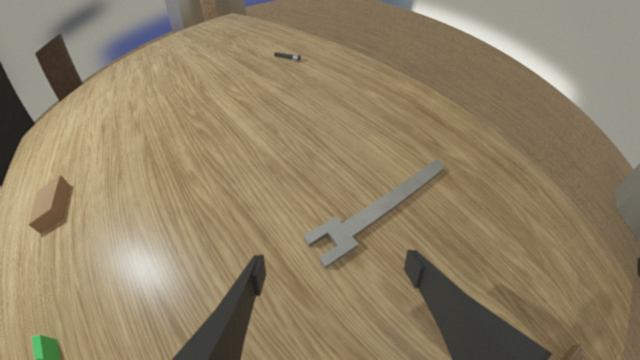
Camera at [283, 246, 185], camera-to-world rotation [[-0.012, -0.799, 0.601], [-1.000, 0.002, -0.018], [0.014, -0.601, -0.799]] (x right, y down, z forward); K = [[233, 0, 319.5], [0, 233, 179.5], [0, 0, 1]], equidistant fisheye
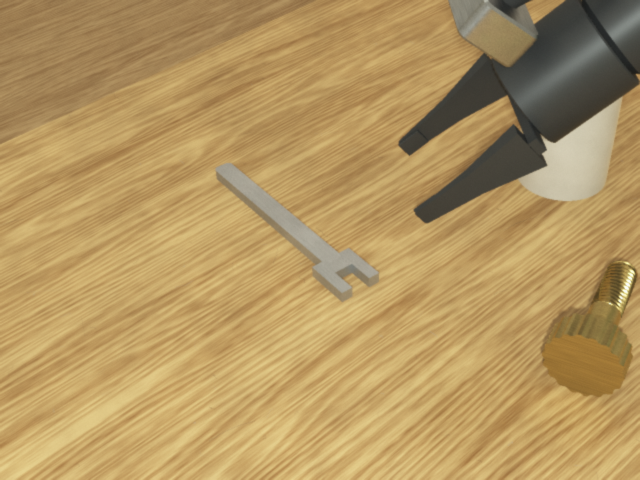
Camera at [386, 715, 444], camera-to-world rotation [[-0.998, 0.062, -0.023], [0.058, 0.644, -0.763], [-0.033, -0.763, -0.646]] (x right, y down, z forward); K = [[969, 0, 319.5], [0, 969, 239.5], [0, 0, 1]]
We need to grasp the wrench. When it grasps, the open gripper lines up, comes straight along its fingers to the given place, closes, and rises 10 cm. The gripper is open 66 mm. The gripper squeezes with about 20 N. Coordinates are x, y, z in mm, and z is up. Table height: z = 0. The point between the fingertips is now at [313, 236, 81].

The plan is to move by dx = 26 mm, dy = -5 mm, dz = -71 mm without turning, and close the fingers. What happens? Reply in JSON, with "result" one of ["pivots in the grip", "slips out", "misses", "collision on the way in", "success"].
{"result": "slips out"}

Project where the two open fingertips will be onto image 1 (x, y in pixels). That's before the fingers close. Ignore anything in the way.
[292, 258] and [376, 255]

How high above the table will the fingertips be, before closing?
9 mm

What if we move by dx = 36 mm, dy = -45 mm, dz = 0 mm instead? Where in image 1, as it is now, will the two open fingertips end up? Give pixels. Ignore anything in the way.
[356, 199] and [459, 195]

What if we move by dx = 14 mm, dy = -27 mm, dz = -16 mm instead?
[323, 250] and [433, 242]

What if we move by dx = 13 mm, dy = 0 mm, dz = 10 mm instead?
[263, 230] and [407, 226]

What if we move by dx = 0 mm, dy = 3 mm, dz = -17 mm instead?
[265, 273] and [388, 269]

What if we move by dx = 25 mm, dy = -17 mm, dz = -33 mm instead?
[306, 241] and [406, 237]

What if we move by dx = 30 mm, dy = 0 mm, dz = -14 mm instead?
[274, 221] and [388, 219]

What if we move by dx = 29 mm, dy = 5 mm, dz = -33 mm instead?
[271, 235] and [373, 233]
